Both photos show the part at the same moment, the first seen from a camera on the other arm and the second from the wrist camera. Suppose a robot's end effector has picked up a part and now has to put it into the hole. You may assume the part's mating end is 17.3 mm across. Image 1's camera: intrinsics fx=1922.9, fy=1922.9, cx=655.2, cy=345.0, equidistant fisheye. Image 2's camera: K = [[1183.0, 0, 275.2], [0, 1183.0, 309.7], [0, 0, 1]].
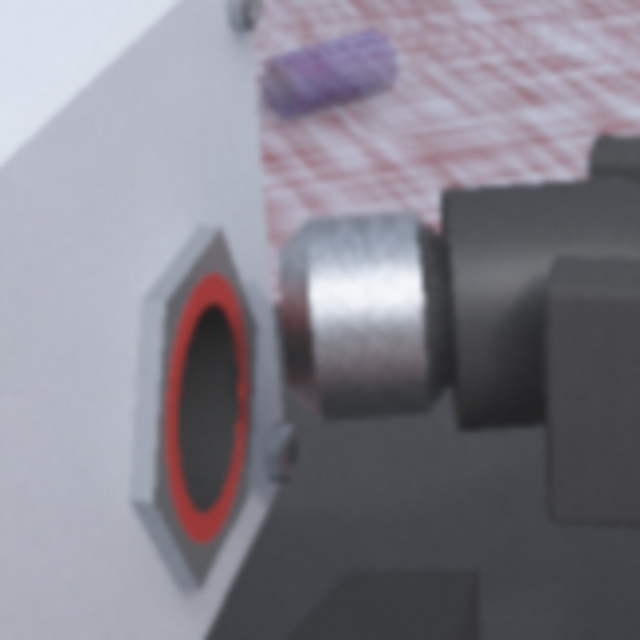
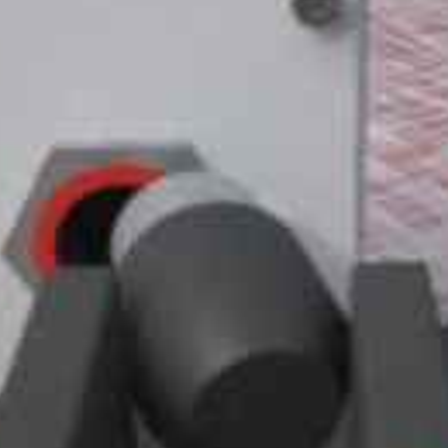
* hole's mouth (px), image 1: [209, 408]
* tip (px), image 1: [284, 321]
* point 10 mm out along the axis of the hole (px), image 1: [326, 414]
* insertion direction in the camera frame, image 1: [-1.00, -0.05, 0.07]
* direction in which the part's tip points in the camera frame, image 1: [-0.99, 0.07, -0.15]
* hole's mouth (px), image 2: [129, 252]
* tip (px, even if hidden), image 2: [186, 234]
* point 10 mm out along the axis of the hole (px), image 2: [118, 295]
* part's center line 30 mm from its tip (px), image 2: [249, 379]
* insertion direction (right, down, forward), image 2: [0.00, -0.51, 0.86]
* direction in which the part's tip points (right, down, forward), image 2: [-0.25, -0.49, 0.84]
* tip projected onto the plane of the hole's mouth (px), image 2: [189, 215]
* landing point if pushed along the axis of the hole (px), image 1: [229, 319]

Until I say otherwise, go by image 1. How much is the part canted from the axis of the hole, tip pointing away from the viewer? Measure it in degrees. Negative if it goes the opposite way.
-13

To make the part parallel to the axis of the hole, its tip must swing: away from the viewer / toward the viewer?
away

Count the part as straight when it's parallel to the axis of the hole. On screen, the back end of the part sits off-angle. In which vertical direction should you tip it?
Down

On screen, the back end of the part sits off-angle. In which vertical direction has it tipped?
Up

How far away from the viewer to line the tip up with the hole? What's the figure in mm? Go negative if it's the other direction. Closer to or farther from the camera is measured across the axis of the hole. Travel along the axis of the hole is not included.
-4

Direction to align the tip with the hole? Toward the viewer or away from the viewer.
toward

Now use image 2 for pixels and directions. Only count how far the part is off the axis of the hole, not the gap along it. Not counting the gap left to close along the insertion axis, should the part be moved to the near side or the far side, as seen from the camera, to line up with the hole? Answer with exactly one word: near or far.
far

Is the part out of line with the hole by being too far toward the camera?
Yes

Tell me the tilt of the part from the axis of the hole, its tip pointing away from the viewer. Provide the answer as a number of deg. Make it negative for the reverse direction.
4

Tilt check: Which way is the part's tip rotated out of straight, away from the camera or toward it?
The tip is rotated 4° away from the camera.
